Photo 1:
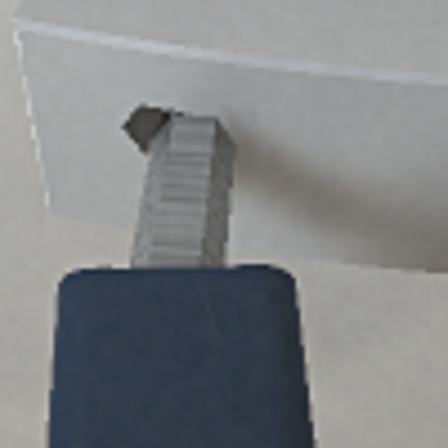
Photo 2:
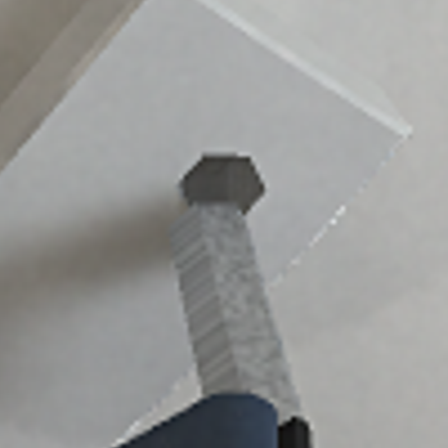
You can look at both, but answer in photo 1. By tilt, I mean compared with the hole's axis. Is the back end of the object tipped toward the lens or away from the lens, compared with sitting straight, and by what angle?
Toward the lens, 11°

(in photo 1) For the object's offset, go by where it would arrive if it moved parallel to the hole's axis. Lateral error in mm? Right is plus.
2.7 mm

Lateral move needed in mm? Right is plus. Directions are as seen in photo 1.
-2.7 mm

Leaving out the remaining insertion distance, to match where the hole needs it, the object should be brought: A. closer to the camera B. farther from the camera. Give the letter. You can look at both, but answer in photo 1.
B

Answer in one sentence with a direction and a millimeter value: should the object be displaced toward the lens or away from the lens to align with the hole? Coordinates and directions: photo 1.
It should be displaced 1.7 mm away from the lens.

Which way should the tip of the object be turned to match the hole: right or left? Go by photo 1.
Right
